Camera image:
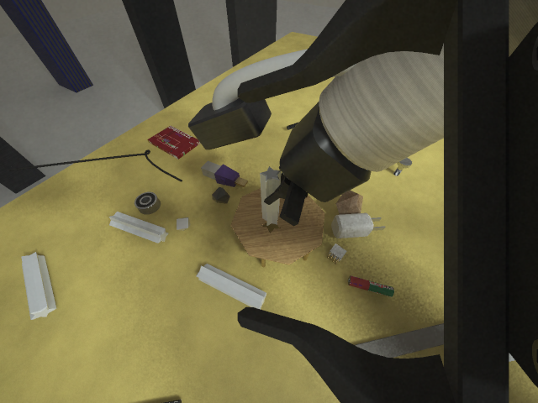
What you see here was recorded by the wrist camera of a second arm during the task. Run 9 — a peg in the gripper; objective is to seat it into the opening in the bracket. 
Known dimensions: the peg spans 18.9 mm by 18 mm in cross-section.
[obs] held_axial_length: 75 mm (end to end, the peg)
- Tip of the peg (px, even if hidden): [271, 219]
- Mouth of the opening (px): [271, 224]
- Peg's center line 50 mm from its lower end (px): [271, 191]
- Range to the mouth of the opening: 25.0 cm
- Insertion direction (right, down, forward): [0.00, 0.59, 0.80]
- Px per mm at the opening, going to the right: 0.9
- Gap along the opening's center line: 5.1 mm
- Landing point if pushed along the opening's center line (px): [270, 222]
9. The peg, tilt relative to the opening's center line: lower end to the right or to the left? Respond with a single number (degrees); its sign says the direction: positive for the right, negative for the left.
+1
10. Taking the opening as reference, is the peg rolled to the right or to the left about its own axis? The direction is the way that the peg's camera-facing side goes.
Left
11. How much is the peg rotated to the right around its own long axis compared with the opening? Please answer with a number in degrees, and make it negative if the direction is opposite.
-19
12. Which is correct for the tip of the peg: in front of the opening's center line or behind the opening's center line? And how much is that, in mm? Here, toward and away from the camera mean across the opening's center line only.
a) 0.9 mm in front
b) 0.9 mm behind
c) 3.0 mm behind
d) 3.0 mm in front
c
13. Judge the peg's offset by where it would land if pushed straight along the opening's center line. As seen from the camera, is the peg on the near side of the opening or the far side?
far
